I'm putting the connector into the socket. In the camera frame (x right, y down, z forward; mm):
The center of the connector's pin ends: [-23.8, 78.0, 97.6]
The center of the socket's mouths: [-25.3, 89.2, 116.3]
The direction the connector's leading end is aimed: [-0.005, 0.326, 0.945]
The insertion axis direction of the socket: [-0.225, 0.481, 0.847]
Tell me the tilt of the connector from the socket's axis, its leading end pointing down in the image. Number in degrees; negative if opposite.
-11
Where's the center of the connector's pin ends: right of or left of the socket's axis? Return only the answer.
left
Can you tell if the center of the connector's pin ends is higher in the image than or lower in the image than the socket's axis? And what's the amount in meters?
higher, 0.0005 m
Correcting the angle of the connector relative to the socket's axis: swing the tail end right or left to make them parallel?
right
